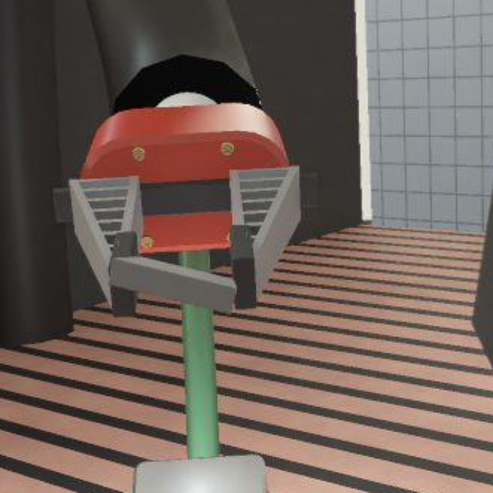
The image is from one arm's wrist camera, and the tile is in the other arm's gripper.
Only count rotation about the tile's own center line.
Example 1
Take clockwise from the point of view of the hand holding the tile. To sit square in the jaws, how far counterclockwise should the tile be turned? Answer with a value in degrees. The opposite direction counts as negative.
-17

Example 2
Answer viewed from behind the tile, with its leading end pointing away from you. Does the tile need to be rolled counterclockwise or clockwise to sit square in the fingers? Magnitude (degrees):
clockwise, 17°
